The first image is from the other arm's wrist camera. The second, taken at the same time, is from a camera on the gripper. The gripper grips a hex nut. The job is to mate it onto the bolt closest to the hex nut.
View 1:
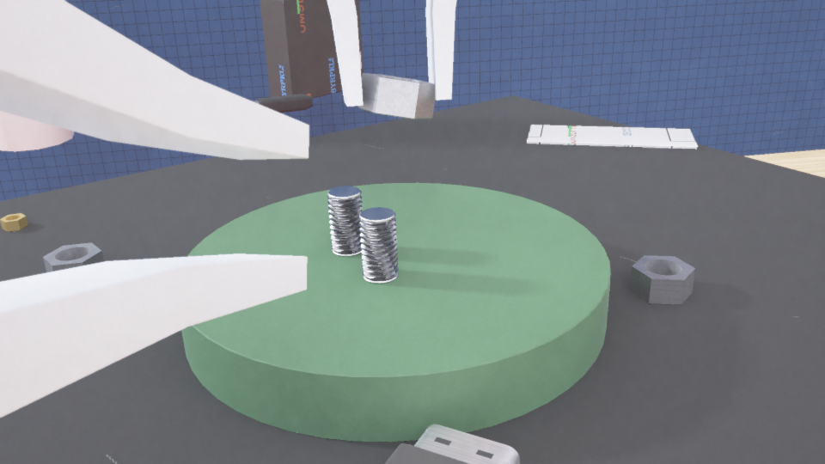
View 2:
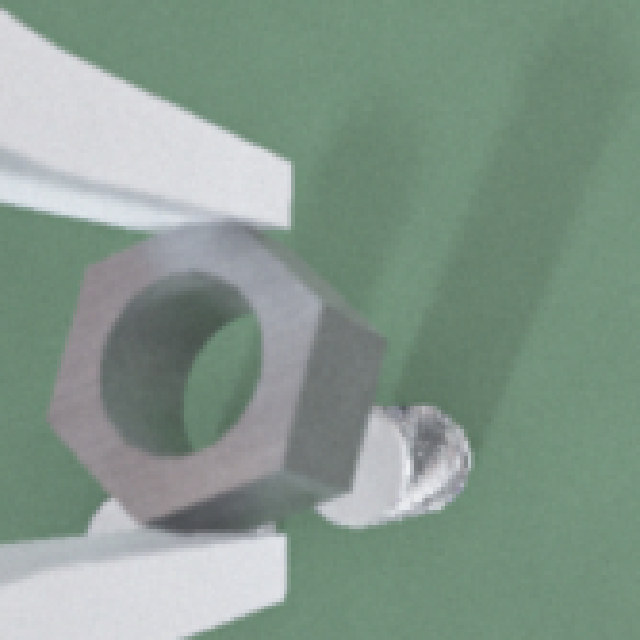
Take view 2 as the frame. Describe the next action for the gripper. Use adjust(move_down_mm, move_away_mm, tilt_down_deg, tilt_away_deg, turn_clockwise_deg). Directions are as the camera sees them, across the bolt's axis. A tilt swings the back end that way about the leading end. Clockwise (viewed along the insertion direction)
adjust(6.1, 5.1, 12, -7, 0)
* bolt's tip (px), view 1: (377, 213)
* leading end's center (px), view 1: (395, 113)
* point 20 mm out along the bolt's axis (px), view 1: (374, 153)
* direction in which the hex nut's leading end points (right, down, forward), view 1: [-0.15, 0.96, 0.24]
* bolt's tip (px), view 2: (351, 466)
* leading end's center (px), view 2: (258, 396)
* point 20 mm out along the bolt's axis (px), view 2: (268, 474)
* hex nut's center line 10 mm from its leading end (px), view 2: (181, 364)
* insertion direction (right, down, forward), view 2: [0.25, -0.01, 0.97]
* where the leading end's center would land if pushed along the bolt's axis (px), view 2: (399, 400)
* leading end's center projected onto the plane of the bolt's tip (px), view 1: (399, 217)
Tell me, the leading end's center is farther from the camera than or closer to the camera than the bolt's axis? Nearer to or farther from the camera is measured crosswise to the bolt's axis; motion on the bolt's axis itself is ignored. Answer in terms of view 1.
closer
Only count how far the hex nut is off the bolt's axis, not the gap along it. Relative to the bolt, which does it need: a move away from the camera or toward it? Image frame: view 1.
away
